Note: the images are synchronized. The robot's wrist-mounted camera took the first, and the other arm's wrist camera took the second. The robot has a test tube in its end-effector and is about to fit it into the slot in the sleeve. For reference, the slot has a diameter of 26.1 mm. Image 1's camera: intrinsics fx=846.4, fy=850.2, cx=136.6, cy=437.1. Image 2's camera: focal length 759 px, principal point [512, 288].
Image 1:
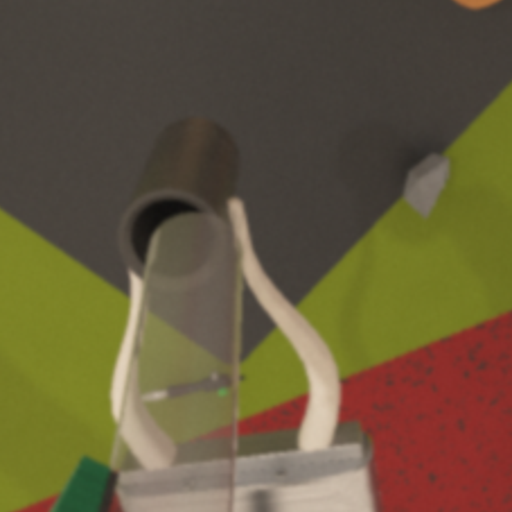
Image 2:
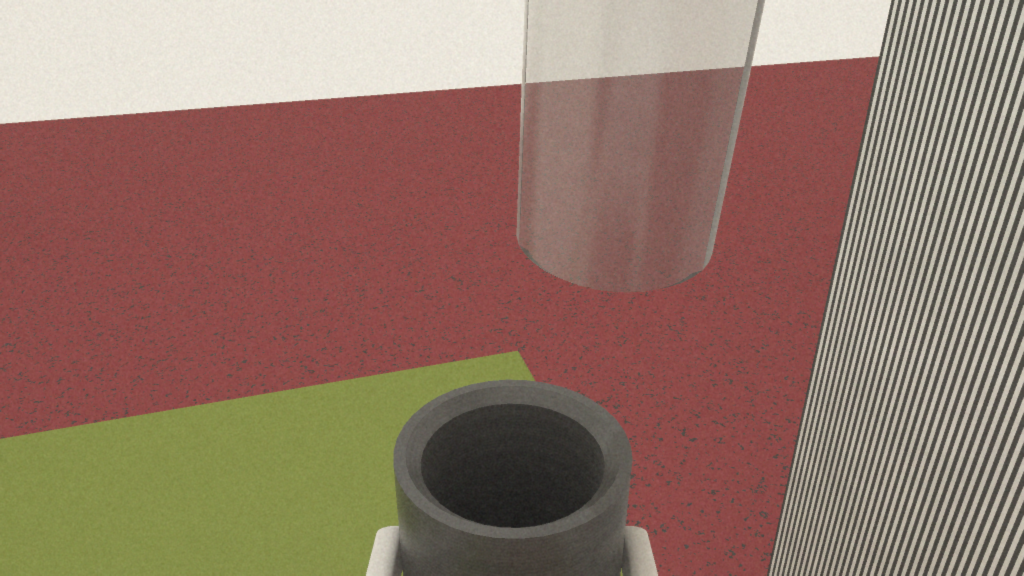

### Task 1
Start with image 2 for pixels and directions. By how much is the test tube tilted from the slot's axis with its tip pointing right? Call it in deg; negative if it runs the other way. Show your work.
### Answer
Tip at [612, 242]
20 mm back along its center line: [630, 96]
If it were straight, that would be at [624, 90]
The difference has a component of 5.0 px right
At about 8.49 px/mm, that's 5.0 / 8.49 = 0.6 mm
Its back end leans asin(0.6 / 20) = 2° that way, so its tip points left
Answer: -2

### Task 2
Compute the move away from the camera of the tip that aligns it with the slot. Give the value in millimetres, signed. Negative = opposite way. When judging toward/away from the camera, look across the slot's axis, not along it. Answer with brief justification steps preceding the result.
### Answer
Image 2: tip at [612, 242], slot at [512, 448]
Image 1: tip at [196, 253], slot at [171, 242]
Let g be the gap along the axis, d the offset away from image 2's camera, and s the offset to the right in image 2
s ≈ 12.4 mm
In image 2 it looks 26.8 mm out along the axis: 0.77 g + 0.64 d - 0.05 s = 26.8
In image 1 it looks 0.8 mm out along the axis: 0.44 g - 0.81 d - 0.39 s = 0.8
Solving: g = 28.5 mm, d = 8.5 mm
Answer: -8.5

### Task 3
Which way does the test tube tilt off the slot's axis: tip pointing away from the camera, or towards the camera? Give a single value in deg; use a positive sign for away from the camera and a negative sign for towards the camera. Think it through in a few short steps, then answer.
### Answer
If it were straight, the test tube would be seen about 66° from end-on
It's seen about 59° from end-on
Its back end leans 66 - 59 = 7° towards the camera, so its tip points away from the camera
Answer: 7

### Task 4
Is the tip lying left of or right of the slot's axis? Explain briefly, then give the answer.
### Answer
Tip at [612, 242], slot at [512, 448]
Gap along the axis ≈ 28.6 mm
Pushed straight in, it lands at [599, 415]
Its miss has a component of 85.2 px right
Scale that way ≈ 6.88 px/mm
Offset = 85.2 / 6.88 = 12.4 mm
Answer: Right
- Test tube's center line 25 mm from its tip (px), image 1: [190, 307]
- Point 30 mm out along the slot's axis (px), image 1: [157, 288]
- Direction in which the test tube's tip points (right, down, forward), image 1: [0.11, -0.70, 0.71]
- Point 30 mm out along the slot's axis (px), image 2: [514, 256]
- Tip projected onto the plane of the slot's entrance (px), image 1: [206, 210]

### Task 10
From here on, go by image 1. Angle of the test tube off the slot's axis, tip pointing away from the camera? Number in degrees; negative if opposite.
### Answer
-5

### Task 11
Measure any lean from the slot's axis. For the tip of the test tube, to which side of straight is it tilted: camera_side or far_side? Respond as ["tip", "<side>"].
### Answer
["tip", "camera_side"]
